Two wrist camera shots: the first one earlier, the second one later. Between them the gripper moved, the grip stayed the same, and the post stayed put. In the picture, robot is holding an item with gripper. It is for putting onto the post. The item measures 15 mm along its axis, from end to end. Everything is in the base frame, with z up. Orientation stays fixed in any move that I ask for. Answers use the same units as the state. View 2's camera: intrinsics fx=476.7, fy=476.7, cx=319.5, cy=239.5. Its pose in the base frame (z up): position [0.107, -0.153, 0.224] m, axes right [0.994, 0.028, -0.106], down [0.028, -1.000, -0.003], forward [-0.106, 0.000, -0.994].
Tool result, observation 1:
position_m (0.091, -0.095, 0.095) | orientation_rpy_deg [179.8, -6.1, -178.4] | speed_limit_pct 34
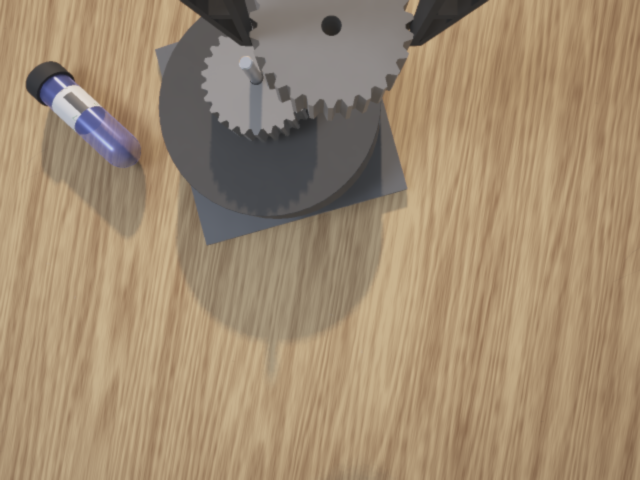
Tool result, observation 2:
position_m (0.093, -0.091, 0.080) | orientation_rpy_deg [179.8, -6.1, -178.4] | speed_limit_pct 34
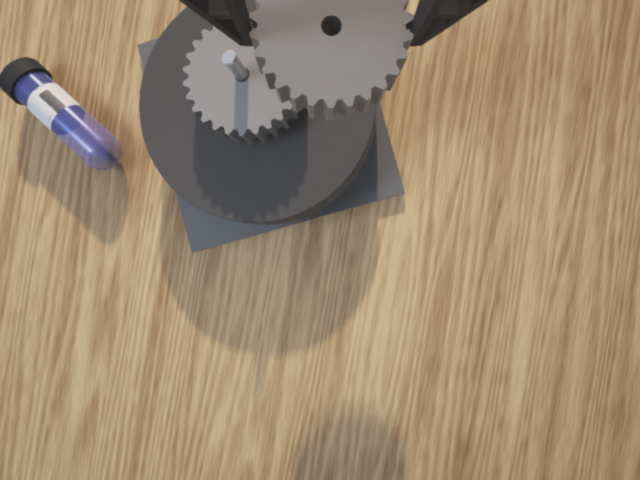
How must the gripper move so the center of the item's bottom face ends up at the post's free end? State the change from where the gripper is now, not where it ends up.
(-0.037, 0.001, -0.011)
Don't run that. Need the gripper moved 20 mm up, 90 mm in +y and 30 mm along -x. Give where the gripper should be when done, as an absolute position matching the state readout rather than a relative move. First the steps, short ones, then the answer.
Now at (0.093, -0.091, 0.080)
Move by (-0.030, 0.090, 0.020)
x: 0.093 - 0.030 = 0.063
y: -0.091 + 0.090 = -0.001
z: 0.080 + 0.020 = 0.100
=> (0.063, -0.001, 0.100)
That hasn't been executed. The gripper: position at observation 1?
(0.091, -0.095, 0.095)
